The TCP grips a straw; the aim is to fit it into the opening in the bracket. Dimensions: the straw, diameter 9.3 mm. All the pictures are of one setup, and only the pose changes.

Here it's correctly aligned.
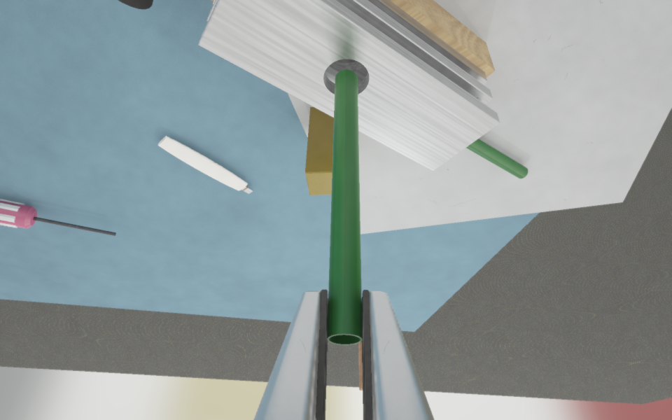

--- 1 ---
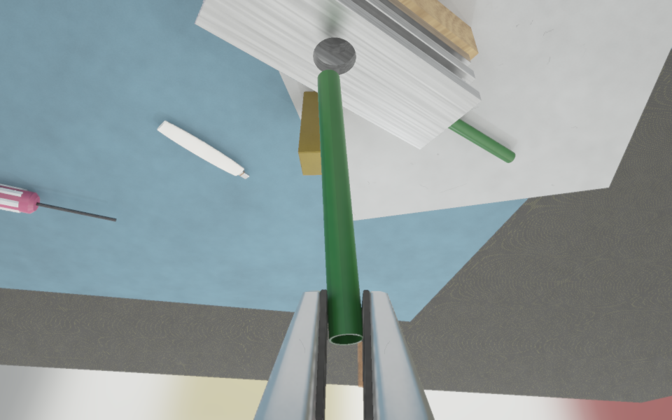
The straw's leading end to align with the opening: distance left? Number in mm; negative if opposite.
-2.1
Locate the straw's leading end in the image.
(328, 79)
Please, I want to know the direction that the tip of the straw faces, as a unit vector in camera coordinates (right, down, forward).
[-0.05, -0.82, 0.57]

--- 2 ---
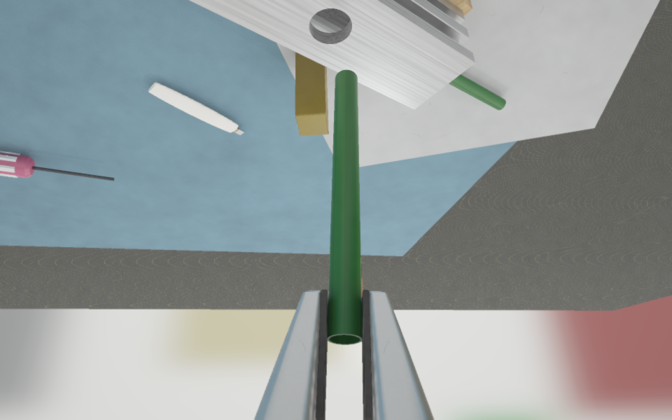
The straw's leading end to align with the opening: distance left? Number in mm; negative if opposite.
5.5
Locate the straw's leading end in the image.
(346, 79)
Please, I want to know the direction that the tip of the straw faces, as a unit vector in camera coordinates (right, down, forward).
[0.02, -0.82, 0.57]

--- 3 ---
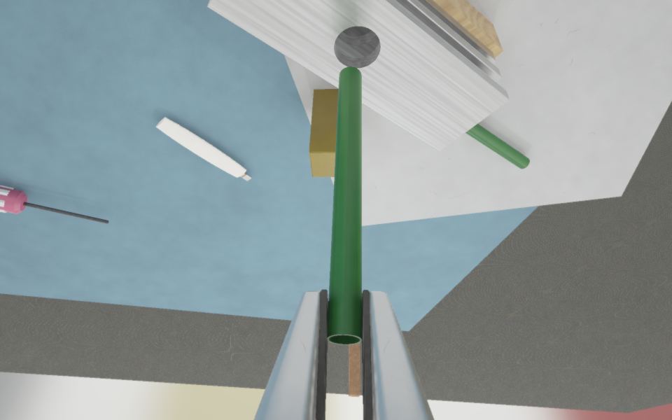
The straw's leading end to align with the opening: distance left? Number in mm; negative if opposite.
-2.9
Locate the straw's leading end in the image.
(350, 76)
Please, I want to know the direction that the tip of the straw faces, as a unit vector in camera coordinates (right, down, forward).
[0.03, -0.83, 0.56]
